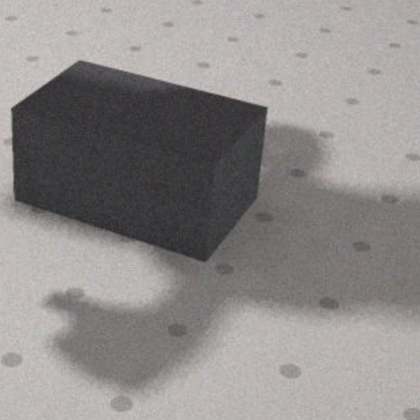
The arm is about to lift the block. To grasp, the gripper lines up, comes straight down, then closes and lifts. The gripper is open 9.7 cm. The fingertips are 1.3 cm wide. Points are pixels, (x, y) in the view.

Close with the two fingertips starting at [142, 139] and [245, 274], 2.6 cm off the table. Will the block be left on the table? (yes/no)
yes
